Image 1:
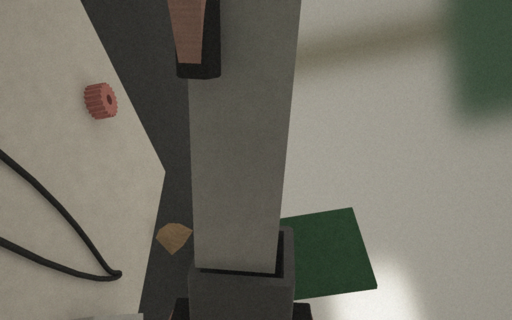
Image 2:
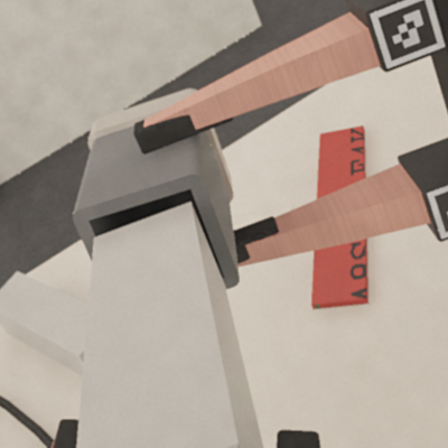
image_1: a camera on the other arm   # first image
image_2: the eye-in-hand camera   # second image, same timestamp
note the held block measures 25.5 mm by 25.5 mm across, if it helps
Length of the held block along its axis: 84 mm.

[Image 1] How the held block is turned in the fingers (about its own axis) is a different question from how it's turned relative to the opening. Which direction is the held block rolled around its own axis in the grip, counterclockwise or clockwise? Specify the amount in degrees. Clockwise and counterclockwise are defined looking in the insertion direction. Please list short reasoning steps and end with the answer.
Across its leading end, its midline runs from (204, 243) to (272, 248)
Square in the fingers, that would run from (208, 235) to (270, 256)
So it's rolled about 21° counterclockwise
Final answer: Counterclockwise, 21°
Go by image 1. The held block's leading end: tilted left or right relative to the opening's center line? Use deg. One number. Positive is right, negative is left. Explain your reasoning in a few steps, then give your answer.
Leading end at (238, 245)
50 mm back along its center line: (243, 110)
If it were straight, that would be at (240, 106)
The difference has a component of 2.9 px right
At about 3.41 px/mm, that's 2.9 / 3.41 = 0.9 mm
Its rear end leans asin(0.9 / 50) = 1° that way, so its leading end points left
Final answer: -1
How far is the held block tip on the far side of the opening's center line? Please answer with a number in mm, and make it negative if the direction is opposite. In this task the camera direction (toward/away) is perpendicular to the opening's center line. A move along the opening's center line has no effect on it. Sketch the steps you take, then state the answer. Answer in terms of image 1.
Image 1: leading end at (238, 245), opening at (245, 249)
Image 2: leading end at (160, 261), opening at (157, 249)
Let g be the gap along the axis, d the offset away from image 1's camera, and s the offset to the right in image 1
s ≈ -2.5 mm
In image 1 it looks 1.3 mm out along the axis: 0.8 g + 0.59 d + 0.01 s = 1.3
In image 2 it looks 0.9 mm across the axis (right is positive): -0.88 d - 0.47 s = 0.9
Solving: g = 1.4 mm, d = 0.3 mm
Final answer: 0.3
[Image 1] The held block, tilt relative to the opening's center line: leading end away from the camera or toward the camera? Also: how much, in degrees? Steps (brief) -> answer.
If it were straight, the held block would be seen about 54° from end-on
It's seen about 49° from end-on
Its rear end leans 54 - 49 = 5° toward the camera, so its leading end points away from the camera
Final answer: Away, 5°
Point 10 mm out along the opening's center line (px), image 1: (246, 225)
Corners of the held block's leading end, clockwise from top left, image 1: (210, 222), (272, 227), (271, 273), (197, 267)
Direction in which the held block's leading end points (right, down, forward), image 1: [-0.05, 0.89, 0.46]
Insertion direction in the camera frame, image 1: [-0.03, 0.92, 0.38]
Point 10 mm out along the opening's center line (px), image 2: (156, 271)
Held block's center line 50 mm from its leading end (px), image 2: (172, 391)
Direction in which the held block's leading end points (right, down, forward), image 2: [-0.07, -0.31, 0.95]
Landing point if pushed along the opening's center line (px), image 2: (160, 257)
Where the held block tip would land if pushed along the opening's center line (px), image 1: (238, 249)
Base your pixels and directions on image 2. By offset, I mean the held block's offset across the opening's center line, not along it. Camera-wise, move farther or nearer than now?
Nearer
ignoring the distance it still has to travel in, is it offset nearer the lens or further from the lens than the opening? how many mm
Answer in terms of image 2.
further from the lens, 2.4 mm
